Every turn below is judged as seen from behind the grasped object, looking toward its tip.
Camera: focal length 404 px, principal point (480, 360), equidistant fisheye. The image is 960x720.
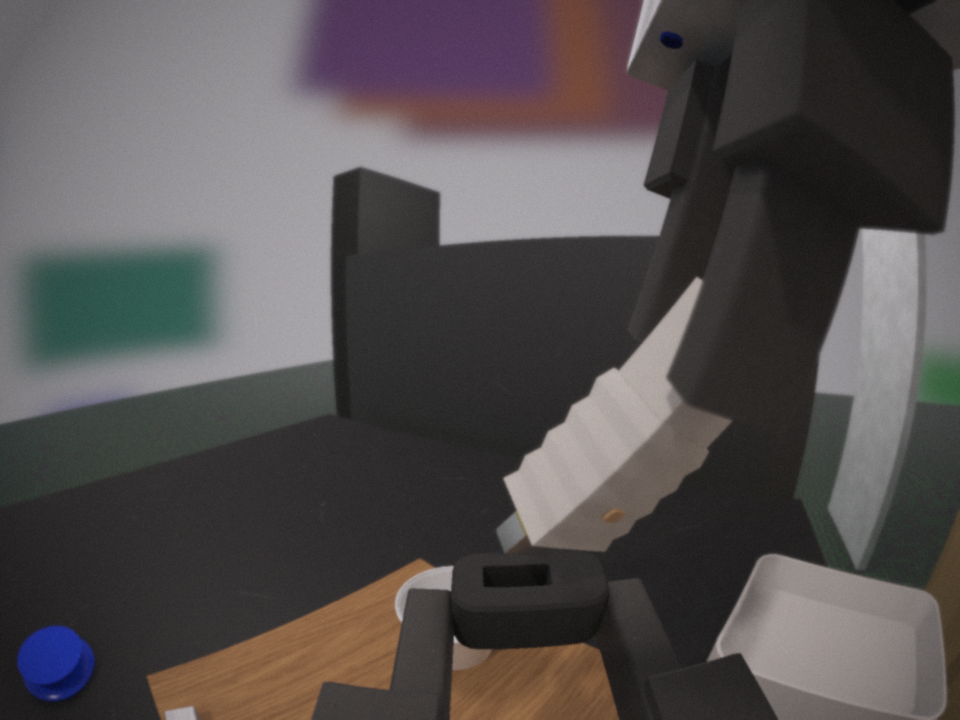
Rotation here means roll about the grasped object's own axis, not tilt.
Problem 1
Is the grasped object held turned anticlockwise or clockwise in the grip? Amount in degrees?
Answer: 30.3 degrees anticlockwise
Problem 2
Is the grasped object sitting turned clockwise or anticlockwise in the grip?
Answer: Anticlockwise
